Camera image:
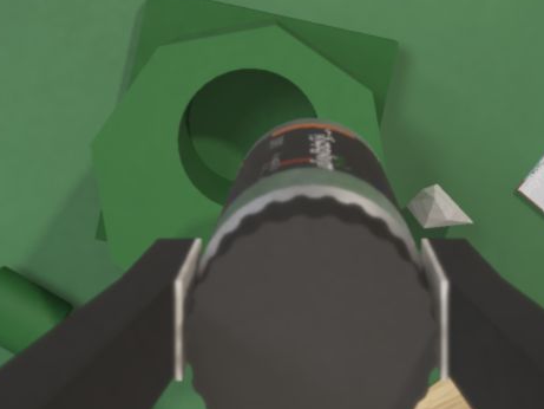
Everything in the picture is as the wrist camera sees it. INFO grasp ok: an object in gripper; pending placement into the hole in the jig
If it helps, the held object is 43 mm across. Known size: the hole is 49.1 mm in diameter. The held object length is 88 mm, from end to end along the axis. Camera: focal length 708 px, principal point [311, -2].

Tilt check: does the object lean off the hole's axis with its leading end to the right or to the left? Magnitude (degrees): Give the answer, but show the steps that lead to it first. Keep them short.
Leading end at [311, 192]
50 mm back along its center line: [311, 256]
If it were straight, that would be at [325, 258]
The difference has a component of 13.8 px to the left
At about 4.66 px/mm, that's 13.8 / 4.66 = 3.0 mm
Its rear end leans asin(3.0 / 50) = 3° that way, so its leading end points to the right
So: Right, 3°

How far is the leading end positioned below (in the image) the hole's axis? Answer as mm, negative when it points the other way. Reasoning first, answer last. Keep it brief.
Leading end at [311, 192], hole at [249, 139]
Gap along the axis ≈ 42.4 mm
Pushed straight in, it lands at [304, 157]
Its miss has a component of 18.1 px toward the bottom of the picture
Scale that way ≈ 2.9 px/mm
Offset = 18.1 / 2.9 = 6.2 mm
So: 6.2

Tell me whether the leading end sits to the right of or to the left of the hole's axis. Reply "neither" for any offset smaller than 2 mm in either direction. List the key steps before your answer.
Leading end at [311, 192], hole at [249, 139]
Gap along the axis ≈ 42.4 mm
Pushed straight in, it lands at [304, 157]
Its miss has a component of 54.4 px to the right
Scale that way ≈ 2.91 px/mm
Offset = 54.4 / 2.91 = 18.7 mm
So: Right

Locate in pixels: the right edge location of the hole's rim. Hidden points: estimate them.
[321, 138]

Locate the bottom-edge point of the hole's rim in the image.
[249, 211]

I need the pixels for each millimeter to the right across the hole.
2.9

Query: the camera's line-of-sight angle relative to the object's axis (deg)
15°

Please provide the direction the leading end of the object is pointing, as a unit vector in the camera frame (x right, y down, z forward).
[0.00, 0.00, 1.00]

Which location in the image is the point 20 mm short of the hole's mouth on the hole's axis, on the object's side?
[248, 153]

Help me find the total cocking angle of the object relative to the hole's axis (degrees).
3°
